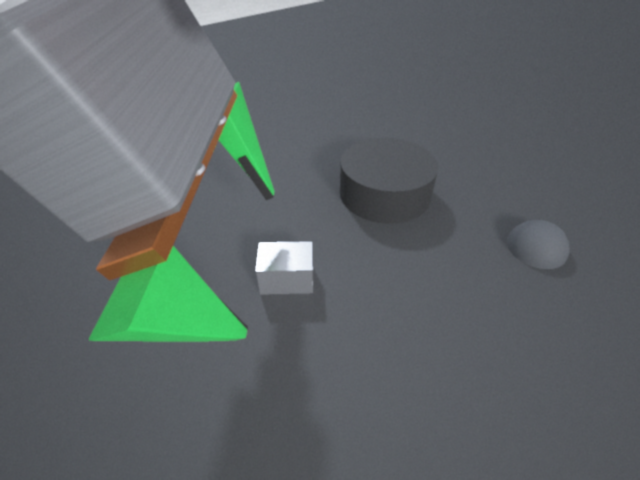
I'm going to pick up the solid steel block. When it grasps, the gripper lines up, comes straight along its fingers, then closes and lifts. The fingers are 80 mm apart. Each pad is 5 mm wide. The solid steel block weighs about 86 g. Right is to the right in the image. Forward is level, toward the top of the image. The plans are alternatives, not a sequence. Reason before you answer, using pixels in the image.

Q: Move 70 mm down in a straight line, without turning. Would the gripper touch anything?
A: Path of the gripper's tip: (258, 253) to (272, 337)
Height above the table: 40 mm to -30 mm
After 40 mm, a finger hits the table at (251, 380).
Answer: Yes

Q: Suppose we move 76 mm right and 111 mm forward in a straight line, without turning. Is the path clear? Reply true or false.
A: Path of the gripper's tip: (258, 253) to (392, 132)
Height above the table: 40 mm to 40 mm
Nothing is in the way.
Answer: true

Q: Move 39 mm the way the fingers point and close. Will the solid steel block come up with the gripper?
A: Open fingertips: (291, 374) and (303, 247)
Their height above the table: 4 mm
Way in: clear.
The fingers overlap it by 17 mm from their tips.
Width at the pads: 21 mm
Once gripped, the pads press on it about 5° from head-on.
Weight: about 86 g
Center of mass: (286, 268)
The pads can hold that.
Answer: Yes

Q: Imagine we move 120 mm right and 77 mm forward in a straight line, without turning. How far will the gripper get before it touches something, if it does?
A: Path of the gripper's tip: (258, 253) to (474, 159)
Height above the table: 40 mm to 40 mm
Nothing is in the way.
Answer: All the way

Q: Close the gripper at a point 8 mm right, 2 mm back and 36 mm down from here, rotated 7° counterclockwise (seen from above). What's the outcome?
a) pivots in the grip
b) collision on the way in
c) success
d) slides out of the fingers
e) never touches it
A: Open fingertips: (281, 250) and (282, 378)
Their height above the table: 3 mm
Way in: clear.
The fingers overlap it by 18 mm from their tips.
Width at the pads: 22 mm
Once gripped, the pads press on it about 5° from head-on.
Weight: about 86 g
Center of mass: (286, 268)
The pads can hold that.
Answer: c

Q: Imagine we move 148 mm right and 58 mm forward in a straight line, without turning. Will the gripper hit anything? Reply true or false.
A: Path of the gripper's tip: (258, 253) to (535, 178)
Height above the table: 40 mm to 40 mm
Nothing is in the way.
Answer: false
